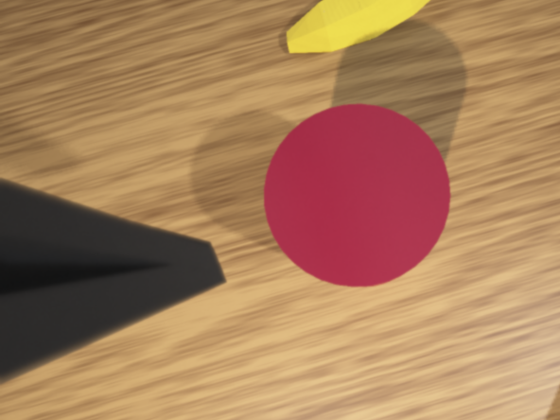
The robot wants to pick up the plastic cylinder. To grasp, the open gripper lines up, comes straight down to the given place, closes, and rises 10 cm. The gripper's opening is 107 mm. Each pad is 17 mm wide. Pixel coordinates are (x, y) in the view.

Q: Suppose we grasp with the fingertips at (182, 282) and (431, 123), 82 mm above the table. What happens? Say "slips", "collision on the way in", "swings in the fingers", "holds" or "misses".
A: holds
